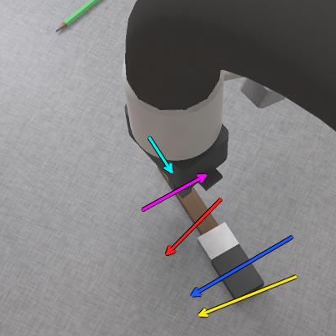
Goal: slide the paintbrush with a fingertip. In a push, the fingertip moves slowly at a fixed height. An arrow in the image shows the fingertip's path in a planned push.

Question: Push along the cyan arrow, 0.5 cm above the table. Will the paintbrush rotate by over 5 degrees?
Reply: No.
